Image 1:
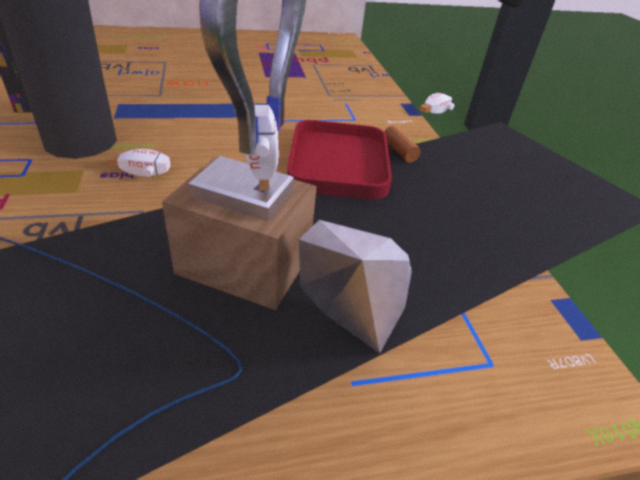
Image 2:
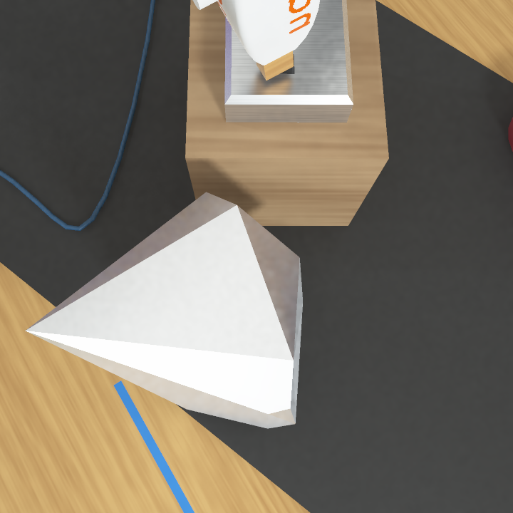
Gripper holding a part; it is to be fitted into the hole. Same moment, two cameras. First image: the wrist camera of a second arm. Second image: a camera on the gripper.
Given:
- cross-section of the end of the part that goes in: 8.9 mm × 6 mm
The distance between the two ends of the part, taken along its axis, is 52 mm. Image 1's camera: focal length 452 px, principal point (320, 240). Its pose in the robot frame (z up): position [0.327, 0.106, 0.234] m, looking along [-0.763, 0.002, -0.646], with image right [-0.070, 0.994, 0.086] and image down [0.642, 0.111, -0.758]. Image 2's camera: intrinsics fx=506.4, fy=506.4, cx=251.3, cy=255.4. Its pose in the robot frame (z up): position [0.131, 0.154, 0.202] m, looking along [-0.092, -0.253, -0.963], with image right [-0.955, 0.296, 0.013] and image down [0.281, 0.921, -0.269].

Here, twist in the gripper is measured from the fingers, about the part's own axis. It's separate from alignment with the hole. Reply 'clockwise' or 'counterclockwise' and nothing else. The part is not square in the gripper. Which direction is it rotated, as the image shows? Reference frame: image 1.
counterclockwise

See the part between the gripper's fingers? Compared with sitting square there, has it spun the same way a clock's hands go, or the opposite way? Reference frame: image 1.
It has spun the opposite way to a clock's hands, by 26.9°.

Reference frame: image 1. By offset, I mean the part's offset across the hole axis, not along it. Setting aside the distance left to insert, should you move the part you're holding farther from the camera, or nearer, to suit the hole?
Farther

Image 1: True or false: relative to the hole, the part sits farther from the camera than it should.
False

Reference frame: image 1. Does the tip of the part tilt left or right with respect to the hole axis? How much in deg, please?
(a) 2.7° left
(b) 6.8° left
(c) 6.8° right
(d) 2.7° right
d

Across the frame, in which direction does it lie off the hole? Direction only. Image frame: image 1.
right

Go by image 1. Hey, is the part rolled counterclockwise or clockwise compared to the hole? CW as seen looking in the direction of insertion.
counterclockwise

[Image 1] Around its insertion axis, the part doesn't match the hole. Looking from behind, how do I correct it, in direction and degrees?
Clockwise by 26.8°

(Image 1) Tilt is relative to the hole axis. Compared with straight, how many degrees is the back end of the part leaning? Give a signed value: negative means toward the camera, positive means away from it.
-7.2°

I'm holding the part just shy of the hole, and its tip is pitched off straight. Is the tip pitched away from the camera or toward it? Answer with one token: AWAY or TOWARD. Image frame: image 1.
AWAY
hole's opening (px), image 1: (261, 186)
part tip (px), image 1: (264, 185)
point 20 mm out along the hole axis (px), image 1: (261, 158)
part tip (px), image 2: (275, 66)
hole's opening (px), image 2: (277, 63)
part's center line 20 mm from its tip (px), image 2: (269, 17)
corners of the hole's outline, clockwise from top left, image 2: (261, 54), (294, 54), (294, 73), (261, 73)
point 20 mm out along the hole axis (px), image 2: (282, 14)
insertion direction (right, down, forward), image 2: [-0.01, 0.27, 0.96]
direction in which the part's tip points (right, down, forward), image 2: [0.12, 0.25, 0.96]
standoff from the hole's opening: 2.2 mm
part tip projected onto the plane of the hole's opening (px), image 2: (274, 71)
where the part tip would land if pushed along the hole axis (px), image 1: (264, 188)

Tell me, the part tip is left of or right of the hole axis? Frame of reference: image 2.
left
